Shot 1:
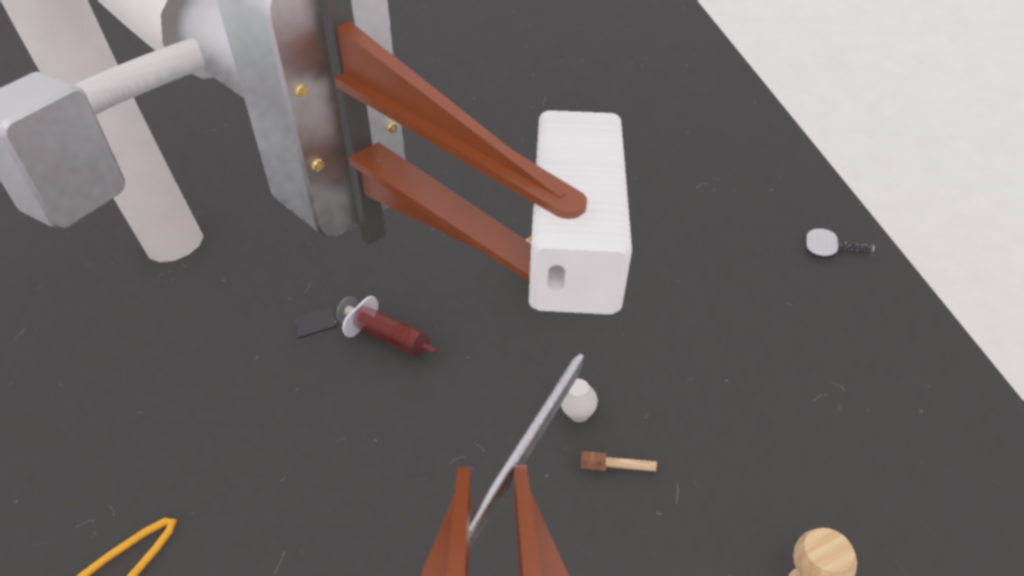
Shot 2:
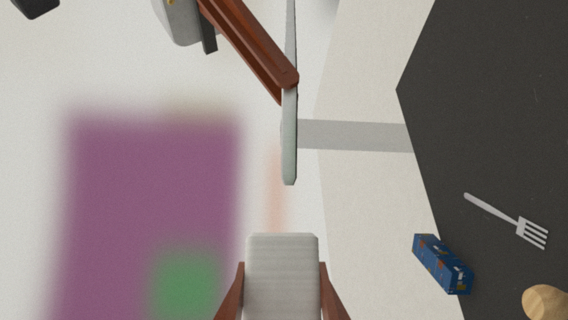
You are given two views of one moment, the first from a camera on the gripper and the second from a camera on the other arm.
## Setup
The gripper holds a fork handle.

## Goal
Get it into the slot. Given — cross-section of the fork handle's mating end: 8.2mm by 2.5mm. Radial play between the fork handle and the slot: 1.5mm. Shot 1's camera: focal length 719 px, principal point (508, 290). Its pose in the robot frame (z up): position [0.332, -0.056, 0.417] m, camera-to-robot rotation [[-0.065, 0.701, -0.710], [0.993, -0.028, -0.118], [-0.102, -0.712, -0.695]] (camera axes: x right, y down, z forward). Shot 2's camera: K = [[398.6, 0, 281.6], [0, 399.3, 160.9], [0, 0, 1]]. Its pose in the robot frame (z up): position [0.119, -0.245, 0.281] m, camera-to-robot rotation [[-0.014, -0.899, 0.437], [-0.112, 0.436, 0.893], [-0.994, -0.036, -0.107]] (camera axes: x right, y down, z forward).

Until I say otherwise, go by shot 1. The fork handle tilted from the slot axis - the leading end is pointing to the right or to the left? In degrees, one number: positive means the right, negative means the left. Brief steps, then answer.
Leading end at (580, 359)
50 mm back along its center line: (493, 497)
If it were straight, that would be at (582, 521)
The difference has a component of 89.5 px to the left
At about 4.1 px/mm, that's 89.5 / 4.1 = 21.8 mm
Its back end leans asin(21.8 / 50) = 26° that way, so its leading end points to the right
Answer: 26
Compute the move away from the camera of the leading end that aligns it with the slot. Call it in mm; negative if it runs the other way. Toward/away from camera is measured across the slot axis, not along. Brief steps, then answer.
Shot 1: leading end at (580, 359), slot at (556, 277)
Shot 2: leading end at (288, 185), slot at (278, 236)
Let g be the gap along the axis, d the offset away from shot 1's camera, and s the offset to the right in shot 1
s ≈ 7.5 mm
In shot 1 it looks 23.5 mm out along the axis: 0.7 g + 0.71 d - 0.02 s = 23.5
In shot 2 it looks 25.2 mm out along the axis: 0.96 g - 0.01 d - 0.27 s = 25.2
Solving: g = 28.4 mm, d = 5.3 mm
Answer: -5.3
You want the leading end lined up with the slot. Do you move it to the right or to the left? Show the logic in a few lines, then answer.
Leading end at (580, 359), slot at (556, 277)
Gap along the axis ≈ 28.3 mm
Pushed straight in, it lands at (580, 290)
Its miss has a component of 23.9 px to the right
Scale that way ≈ 3.19 px/mm
Offset = 23.9 / 3.19 = 7.5 mm
Answer: Left
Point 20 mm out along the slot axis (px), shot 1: (555, 325)
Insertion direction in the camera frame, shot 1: [0.06, -0.71, 0.70]
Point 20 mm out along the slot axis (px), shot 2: (279, 195)
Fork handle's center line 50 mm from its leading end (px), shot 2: (289, 86)
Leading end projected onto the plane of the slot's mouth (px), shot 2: (289, 240)
